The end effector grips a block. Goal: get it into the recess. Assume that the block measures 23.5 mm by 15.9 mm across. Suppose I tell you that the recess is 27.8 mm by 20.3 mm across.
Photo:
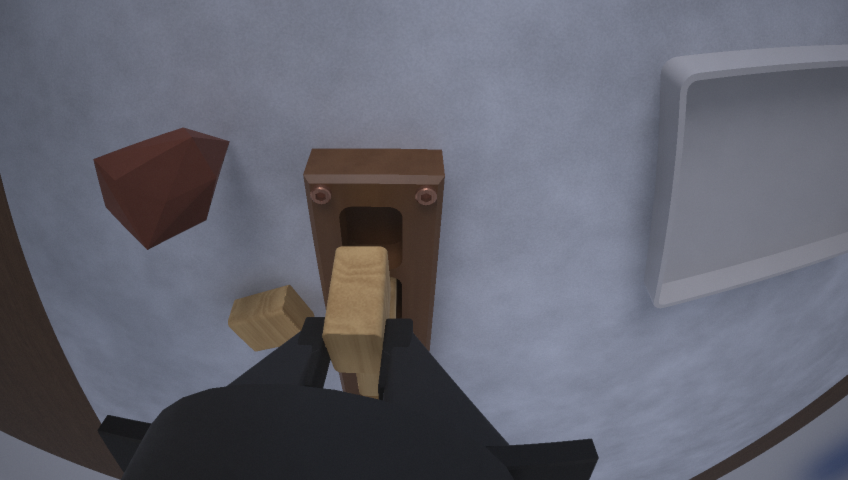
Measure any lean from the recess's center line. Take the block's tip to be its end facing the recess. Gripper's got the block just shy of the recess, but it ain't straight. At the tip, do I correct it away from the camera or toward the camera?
Away
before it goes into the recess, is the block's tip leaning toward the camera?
yes
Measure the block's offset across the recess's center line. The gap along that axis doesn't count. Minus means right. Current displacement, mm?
1.5 mm
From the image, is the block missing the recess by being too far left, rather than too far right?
Yes
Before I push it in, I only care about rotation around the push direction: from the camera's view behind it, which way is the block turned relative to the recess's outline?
Counterclockwise
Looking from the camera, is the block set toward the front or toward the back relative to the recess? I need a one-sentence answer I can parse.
It is set toward the back.
